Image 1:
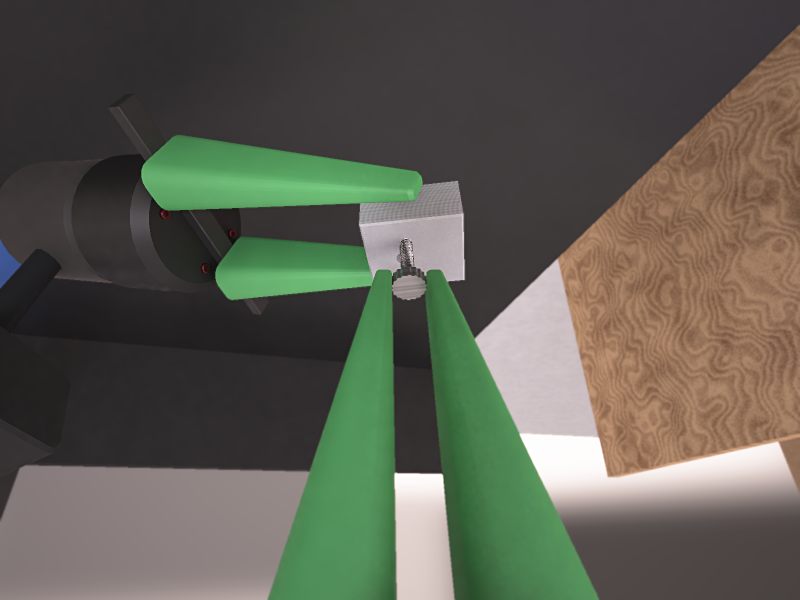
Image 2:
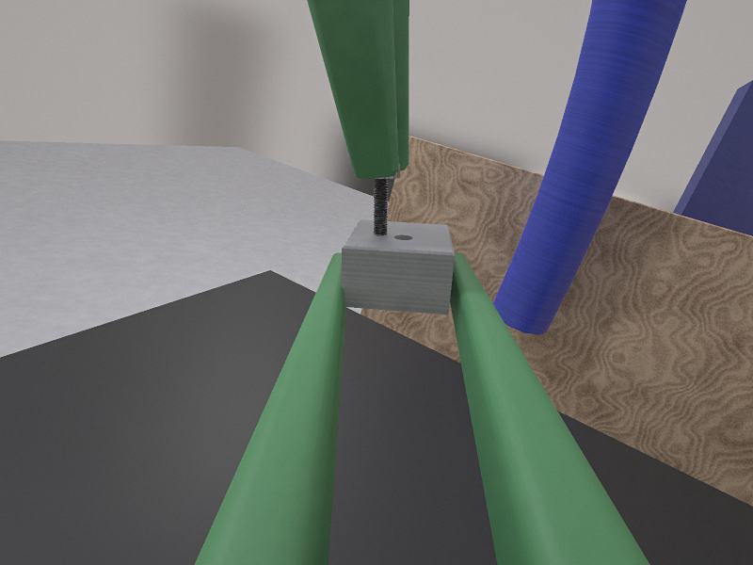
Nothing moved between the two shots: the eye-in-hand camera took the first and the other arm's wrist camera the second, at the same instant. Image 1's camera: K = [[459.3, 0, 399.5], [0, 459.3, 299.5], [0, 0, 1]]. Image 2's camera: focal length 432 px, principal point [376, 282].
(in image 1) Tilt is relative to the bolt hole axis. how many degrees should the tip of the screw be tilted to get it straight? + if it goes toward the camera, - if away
+2°
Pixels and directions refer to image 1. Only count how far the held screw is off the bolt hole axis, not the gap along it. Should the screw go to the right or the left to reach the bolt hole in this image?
The left
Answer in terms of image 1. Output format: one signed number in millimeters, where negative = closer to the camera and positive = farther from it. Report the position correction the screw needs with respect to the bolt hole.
7.9
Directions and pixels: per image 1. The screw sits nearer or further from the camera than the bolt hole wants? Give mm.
Nearer, 7.9 mm.
